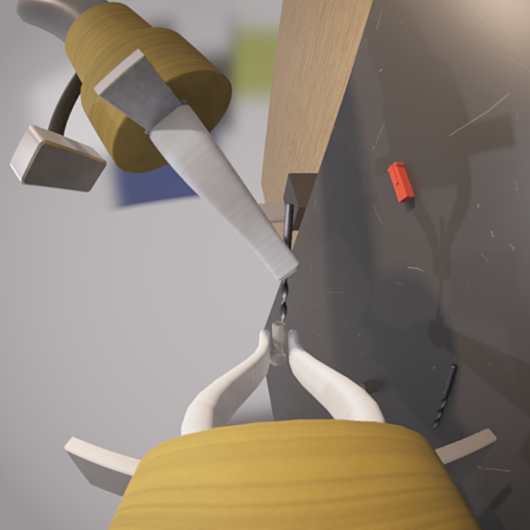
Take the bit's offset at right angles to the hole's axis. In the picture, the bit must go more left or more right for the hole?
More left
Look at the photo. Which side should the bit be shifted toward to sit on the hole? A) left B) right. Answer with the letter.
A
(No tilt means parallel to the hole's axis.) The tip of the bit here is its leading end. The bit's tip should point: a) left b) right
b
